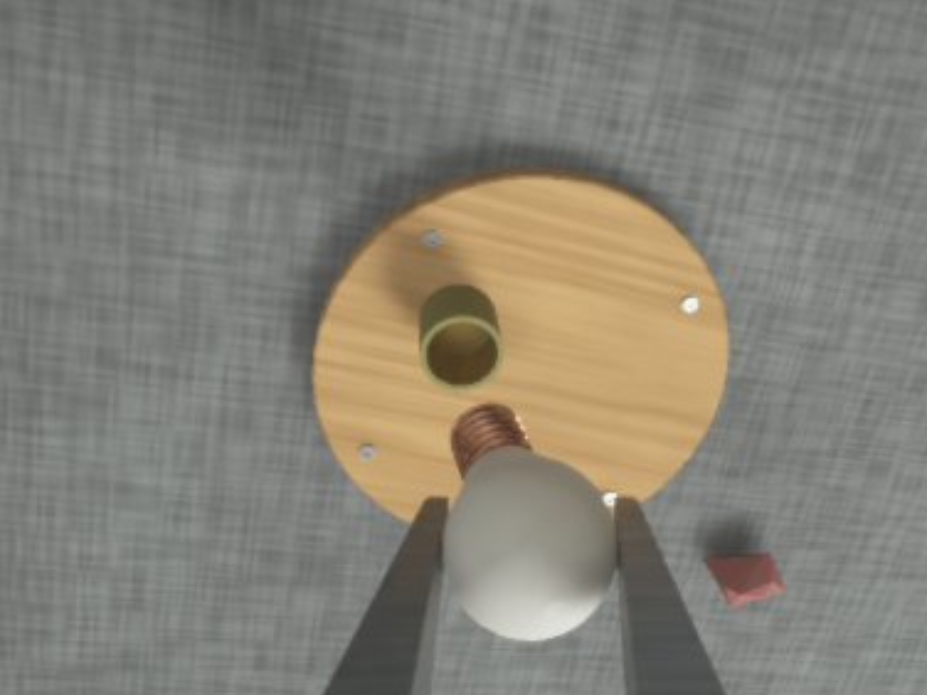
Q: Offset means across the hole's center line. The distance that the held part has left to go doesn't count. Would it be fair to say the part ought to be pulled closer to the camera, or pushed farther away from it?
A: pulled

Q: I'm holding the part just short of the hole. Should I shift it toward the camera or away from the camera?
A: I should shift it toward the camera.

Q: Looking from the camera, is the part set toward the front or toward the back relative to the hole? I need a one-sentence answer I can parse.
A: It is set toward the back.

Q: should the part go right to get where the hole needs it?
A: no

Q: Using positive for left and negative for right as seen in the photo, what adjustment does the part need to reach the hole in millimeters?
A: +2.3 mm

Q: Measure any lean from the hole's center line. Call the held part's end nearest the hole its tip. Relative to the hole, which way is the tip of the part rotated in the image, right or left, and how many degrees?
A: Left, 9 degrees

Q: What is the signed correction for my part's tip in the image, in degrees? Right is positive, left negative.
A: 9°

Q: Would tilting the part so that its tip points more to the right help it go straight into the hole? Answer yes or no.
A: yes

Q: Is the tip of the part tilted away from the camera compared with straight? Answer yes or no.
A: no

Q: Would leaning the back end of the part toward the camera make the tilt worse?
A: No
